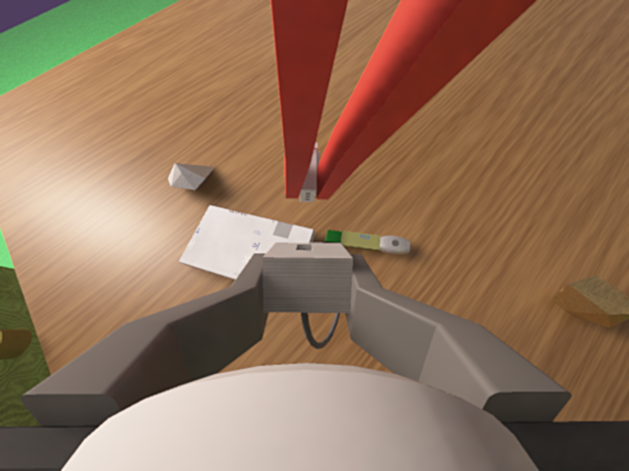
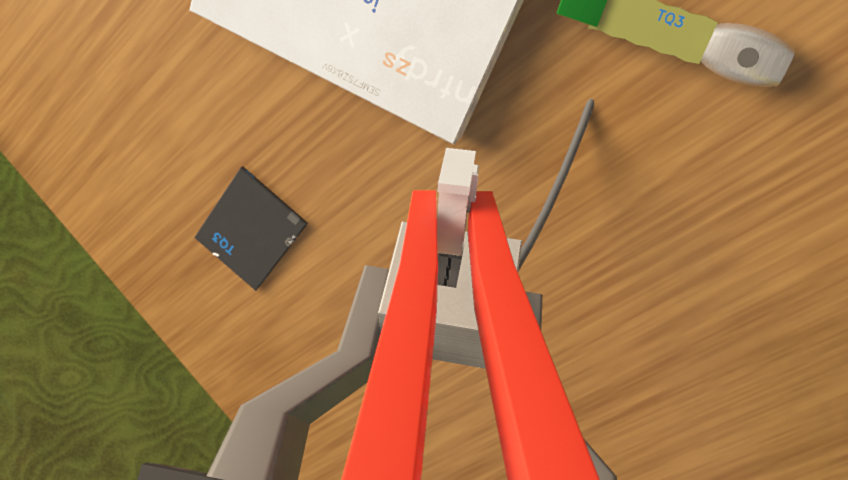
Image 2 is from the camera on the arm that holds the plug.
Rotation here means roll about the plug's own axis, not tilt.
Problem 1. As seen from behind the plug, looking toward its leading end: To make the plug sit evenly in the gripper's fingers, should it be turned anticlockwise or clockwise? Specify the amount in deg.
Anticlockwise, 8°
